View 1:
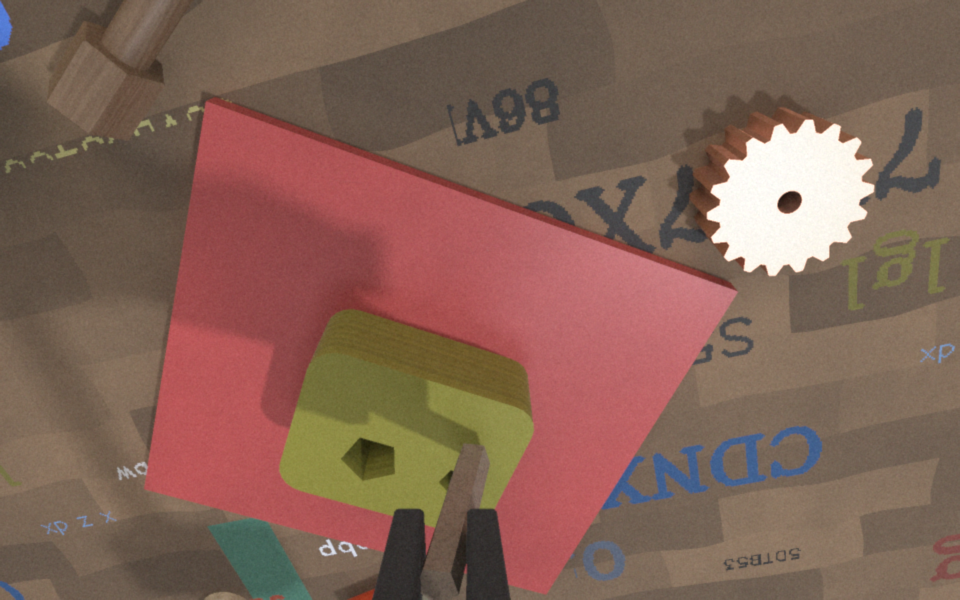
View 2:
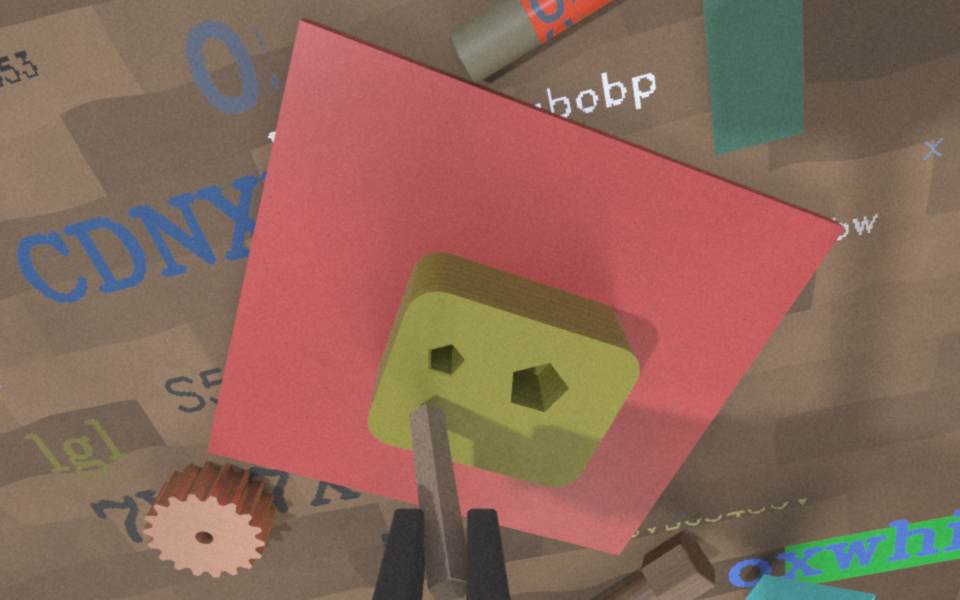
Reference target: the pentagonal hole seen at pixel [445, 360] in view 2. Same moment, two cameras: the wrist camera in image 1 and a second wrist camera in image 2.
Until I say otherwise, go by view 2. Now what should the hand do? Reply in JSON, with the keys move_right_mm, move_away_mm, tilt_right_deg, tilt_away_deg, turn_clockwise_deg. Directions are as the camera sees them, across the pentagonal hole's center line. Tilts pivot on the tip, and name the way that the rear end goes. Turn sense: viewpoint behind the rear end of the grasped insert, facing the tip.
{"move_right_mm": 4.6, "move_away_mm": -16.4, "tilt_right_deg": -9, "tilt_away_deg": -8, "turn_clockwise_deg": 20}
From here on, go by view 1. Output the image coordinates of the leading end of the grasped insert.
[473, 456]
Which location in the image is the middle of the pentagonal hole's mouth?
[455, 484]
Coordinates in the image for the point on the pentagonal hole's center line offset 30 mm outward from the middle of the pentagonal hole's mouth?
[451, 560]
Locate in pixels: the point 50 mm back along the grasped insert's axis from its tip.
[440, 575]
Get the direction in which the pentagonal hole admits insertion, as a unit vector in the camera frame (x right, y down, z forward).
[0.01, -0.47, 0.88]
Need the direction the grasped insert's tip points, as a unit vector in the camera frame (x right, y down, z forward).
[0.16, -0.33, 0.93]
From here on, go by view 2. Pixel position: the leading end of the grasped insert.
[426, 416]
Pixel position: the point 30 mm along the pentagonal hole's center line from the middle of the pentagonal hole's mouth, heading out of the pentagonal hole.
[443, 428]
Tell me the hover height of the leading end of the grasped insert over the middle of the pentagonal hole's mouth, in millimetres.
5.1 mm
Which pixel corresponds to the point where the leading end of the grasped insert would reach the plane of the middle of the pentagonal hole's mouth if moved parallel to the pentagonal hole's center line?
[427, 405]
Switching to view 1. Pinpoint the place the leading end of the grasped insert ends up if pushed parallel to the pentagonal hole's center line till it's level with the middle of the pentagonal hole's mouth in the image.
[473, 445]
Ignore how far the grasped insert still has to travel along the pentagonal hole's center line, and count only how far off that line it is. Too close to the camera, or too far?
Too close.
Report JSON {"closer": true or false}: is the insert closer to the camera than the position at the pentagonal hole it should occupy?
{"closer": true}
